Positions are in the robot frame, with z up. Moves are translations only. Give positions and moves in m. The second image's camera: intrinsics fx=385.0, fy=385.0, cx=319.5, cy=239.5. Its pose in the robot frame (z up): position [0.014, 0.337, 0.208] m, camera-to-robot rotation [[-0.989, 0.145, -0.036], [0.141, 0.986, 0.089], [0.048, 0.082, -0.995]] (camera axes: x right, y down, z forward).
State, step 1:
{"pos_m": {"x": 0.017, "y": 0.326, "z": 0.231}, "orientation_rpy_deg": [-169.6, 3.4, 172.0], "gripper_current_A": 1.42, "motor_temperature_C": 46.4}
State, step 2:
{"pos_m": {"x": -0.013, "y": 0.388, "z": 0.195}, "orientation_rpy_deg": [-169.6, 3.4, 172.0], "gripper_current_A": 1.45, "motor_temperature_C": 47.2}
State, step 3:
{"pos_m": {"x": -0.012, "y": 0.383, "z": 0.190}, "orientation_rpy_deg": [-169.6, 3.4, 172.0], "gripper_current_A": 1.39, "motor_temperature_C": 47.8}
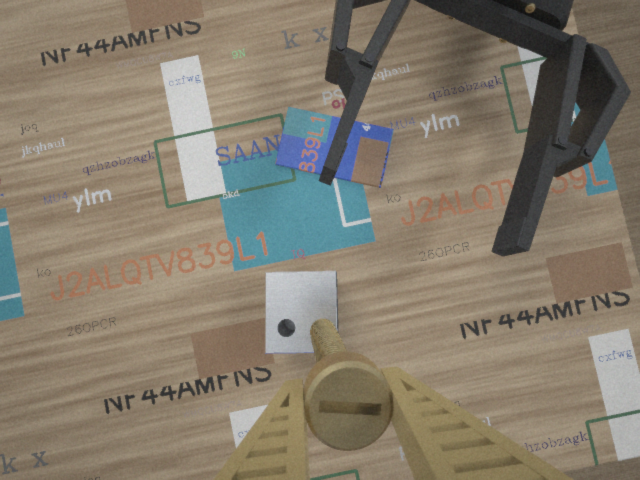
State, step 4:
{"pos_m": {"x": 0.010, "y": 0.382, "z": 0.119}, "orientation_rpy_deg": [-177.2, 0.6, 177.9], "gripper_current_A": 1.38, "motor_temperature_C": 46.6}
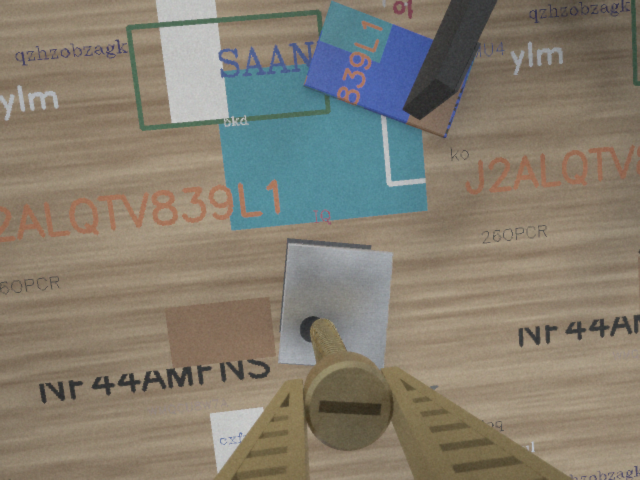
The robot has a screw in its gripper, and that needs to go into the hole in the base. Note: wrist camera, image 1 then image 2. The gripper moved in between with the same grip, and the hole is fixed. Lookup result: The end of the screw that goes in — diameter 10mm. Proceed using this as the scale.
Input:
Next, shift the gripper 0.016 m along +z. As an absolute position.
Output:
{"x": 0.010, "y": 0.382, "z": 0.135}
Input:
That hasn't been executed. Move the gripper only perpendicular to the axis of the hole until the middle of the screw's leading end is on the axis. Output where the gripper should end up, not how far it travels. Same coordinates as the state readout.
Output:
{"x": 0.014, "y": 0.381, "z": 0.119}
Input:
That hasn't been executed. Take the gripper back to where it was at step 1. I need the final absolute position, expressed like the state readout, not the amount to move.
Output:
{"x": 0.017, "y": 0.326, "z": 0.231}
